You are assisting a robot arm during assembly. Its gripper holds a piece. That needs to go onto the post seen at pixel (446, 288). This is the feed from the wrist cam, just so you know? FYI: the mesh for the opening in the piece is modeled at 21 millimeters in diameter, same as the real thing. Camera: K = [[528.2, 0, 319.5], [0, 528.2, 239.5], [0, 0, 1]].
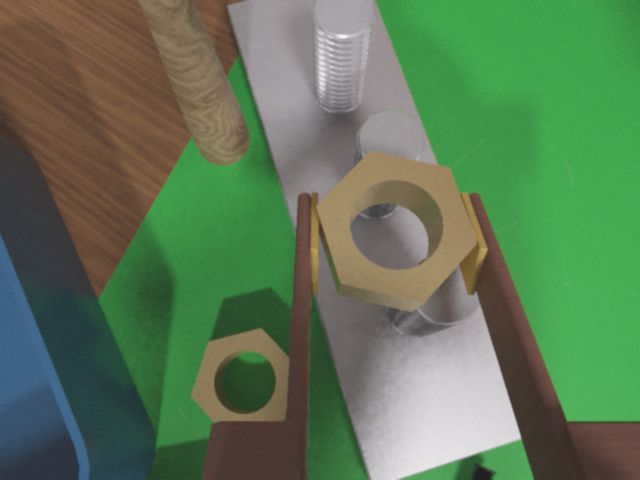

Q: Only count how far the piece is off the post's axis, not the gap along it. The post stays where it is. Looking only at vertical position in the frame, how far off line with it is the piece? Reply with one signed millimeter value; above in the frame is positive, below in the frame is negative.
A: +10.5 mm
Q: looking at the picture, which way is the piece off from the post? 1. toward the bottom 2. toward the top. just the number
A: 2
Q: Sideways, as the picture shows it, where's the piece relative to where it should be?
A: Too far left
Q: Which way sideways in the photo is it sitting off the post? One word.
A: left
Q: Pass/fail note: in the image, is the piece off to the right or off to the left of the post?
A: Off to the left
